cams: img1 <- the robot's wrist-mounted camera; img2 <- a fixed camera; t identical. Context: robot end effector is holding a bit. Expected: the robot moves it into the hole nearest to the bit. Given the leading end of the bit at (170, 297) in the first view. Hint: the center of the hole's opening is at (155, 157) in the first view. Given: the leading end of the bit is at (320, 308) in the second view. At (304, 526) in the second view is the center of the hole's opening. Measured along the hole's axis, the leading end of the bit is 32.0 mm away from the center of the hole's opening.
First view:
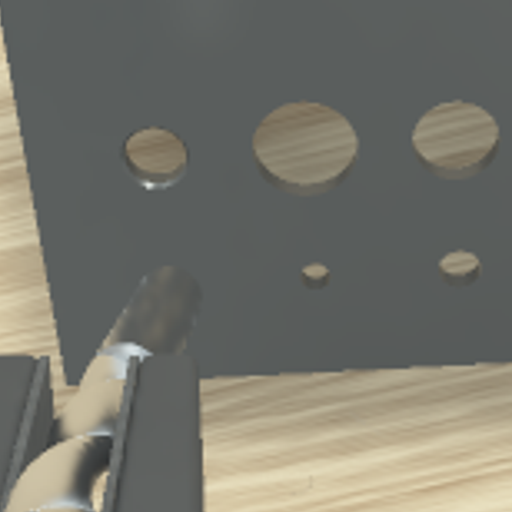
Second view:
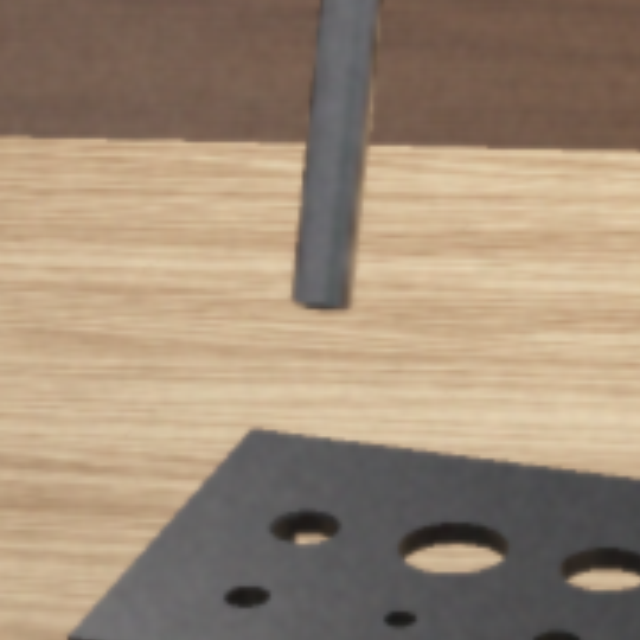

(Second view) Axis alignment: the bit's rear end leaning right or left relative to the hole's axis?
right
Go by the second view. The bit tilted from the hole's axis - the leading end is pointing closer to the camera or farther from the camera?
closer
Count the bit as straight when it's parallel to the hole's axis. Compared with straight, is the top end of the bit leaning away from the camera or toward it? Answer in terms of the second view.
Away
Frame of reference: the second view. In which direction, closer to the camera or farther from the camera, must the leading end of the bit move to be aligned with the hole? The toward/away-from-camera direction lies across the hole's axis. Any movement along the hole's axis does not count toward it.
farther
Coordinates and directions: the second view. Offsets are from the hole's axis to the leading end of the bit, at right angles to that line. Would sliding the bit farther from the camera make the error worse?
No
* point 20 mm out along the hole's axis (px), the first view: (142, 235)
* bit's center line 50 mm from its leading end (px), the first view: (116, 399)
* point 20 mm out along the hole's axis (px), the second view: (298, 386)
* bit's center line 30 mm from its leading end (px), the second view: (344, 70)
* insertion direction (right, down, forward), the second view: [0.06, 0.92, 0.39]
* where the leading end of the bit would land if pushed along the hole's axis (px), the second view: (330, 536)
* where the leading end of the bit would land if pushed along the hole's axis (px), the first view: (187, 167)
